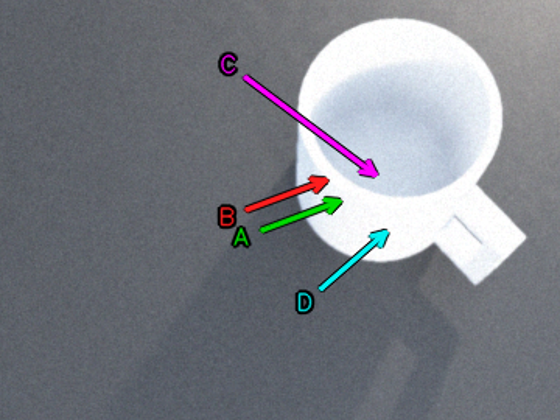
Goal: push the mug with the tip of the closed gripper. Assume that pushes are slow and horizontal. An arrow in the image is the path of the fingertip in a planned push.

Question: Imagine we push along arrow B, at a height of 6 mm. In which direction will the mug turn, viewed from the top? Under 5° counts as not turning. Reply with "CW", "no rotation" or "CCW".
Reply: CW
